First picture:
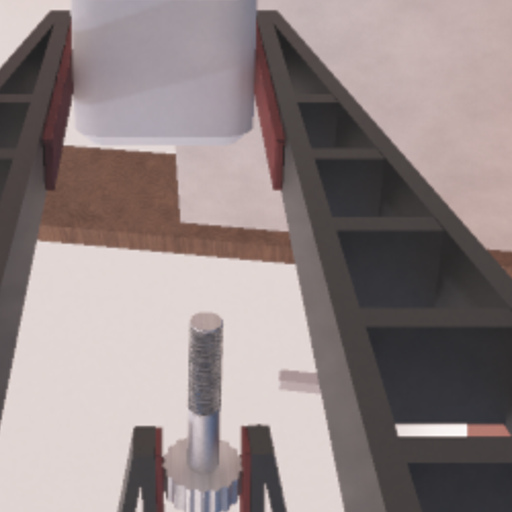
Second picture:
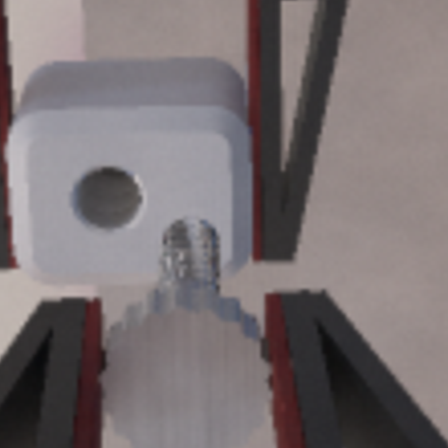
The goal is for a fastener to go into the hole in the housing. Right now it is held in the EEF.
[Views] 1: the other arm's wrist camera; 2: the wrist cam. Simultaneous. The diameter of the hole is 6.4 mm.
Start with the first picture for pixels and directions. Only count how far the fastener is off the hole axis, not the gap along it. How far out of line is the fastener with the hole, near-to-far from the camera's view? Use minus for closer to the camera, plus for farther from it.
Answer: -5.1 mm
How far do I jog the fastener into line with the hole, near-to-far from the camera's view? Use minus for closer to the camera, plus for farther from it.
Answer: +5.1 mm
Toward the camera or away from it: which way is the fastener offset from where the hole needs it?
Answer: Toward
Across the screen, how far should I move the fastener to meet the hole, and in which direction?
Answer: 8.2 mm to the left
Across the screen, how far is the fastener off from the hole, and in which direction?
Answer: 8.2 mm to the right
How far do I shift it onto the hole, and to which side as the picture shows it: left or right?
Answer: 8.2 mm to the left
